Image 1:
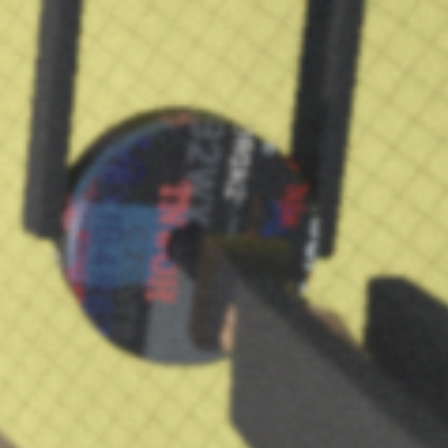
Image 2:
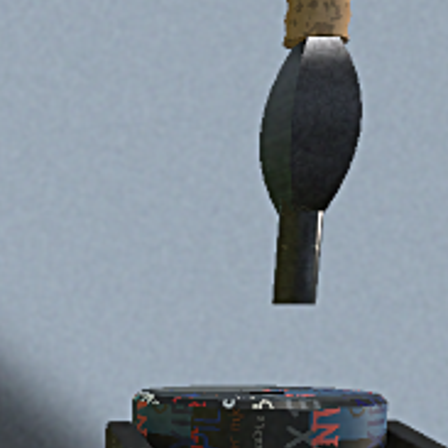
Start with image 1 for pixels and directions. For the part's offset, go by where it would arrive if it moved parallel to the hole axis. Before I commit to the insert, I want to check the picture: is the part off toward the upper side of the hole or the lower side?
It's off toward the upper side in the picture.
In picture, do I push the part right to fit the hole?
Yes
